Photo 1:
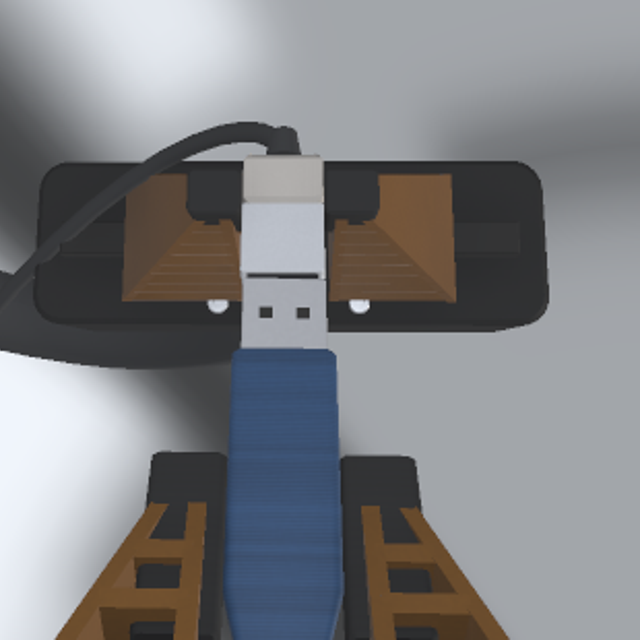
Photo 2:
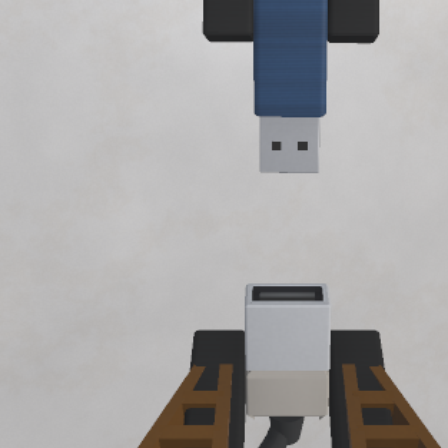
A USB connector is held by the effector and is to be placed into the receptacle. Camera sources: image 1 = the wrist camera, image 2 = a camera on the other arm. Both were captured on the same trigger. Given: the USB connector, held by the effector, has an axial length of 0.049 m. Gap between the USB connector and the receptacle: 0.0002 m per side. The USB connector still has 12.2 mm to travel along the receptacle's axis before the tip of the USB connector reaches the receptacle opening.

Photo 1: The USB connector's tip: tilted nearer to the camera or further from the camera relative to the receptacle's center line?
Further

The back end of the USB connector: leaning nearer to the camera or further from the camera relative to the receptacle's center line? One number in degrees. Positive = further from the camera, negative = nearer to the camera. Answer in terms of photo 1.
-6.5

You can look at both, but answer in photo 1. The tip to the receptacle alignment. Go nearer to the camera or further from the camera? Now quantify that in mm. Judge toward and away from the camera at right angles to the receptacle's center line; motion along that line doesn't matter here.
26.2 mm further

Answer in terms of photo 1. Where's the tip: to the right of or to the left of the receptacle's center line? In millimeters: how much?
0.2 mm right
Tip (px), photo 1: (284, 285)
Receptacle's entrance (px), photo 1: (282, 278)
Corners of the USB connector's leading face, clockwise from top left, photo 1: (243, 276), (325, 278), (324, 293), (243, 291)
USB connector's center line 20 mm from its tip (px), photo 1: (283, 416)
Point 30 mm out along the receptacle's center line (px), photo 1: (281, 453)
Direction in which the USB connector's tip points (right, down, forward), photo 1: [0.02, -0.78, 0.63]
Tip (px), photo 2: (289, 170)
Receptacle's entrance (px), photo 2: (287, 293)
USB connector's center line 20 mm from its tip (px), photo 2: (290, 73)
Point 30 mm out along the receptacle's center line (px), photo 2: (288, 131)
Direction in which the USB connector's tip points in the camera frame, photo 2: [0.00, 0.98, 0.18]
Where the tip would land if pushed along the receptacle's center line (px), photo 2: (289, 223)
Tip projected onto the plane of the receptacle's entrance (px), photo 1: (284, 210)

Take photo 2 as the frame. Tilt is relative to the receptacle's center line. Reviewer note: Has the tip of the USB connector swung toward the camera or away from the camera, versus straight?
The tip has swung 6.5° toward the camera.

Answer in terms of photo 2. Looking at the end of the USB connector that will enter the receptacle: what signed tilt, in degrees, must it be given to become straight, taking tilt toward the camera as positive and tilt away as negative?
-6.5°

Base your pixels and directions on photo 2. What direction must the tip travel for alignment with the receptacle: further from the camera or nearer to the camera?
Nearer

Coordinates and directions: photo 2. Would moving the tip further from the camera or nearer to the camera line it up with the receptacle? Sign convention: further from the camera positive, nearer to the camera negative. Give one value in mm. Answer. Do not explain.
-26.2
